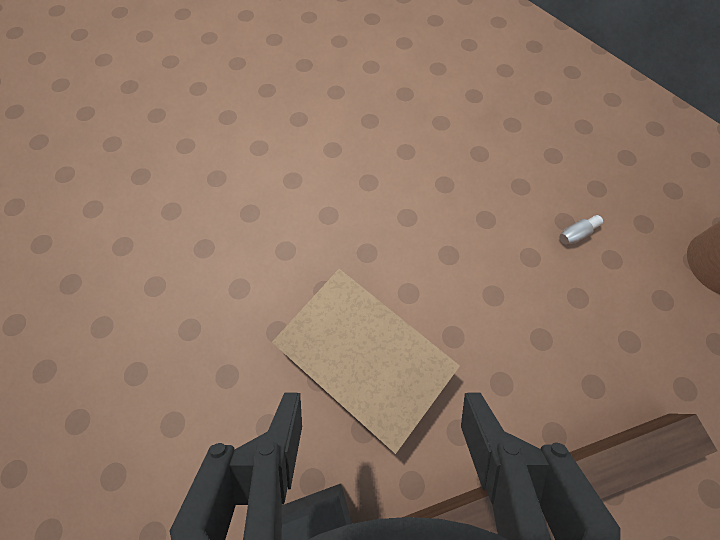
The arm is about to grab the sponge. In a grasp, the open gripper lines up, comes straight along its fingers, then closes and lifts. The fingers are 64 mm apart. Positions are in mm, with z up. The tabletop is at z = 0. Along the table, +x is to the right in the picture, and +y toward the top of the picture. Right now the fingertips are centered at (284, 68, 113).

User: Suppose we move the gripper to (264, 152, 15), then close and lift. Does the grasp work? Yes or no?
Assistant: No

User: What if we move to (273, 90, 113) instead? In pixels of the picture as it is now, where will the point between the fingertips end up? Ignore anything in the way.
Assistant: (353, 353)

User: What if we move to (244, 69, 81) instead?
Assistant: (294, 406)

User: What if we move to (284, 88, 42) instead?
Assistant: (373, 371)

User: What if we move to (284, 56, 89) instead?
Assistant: (379, 436)

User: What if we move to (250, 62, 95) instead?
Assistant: (301, 424)

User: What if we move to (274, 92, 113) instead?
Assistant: (356, 347)

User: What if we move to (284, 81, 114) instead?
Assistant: (381, 375)

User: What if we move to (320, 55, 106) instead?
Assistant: (469, 442)
